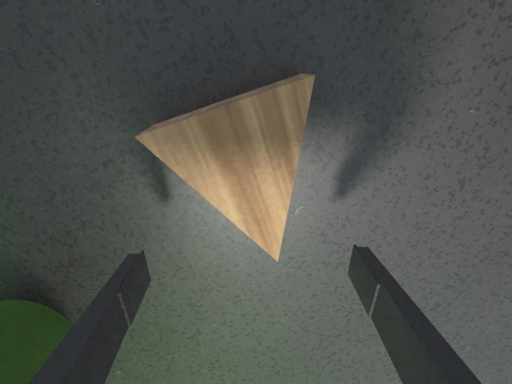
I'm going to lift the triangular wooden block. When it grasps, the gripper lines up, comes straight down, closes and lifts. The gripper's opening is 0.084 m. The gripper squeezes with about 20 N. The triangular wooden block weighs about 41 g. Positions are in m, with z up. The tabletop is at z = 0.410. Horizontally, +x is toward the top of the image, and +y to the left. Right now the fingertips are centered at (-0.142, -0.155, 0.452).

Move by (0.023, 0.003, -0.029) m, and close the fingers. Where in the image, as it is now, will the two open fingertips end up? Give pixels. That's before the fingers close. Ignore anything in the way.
(153, 185) and (329, 182)

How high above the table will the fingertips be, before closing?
0.014 m

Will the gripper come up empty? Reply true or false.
false

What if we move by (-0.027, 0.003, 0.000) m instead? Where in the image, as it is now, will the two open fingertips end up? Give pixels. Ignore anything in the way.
(153, 311) and (335, 305)

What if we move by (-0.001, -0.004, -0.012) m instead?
(167, 248) and (349, 243)
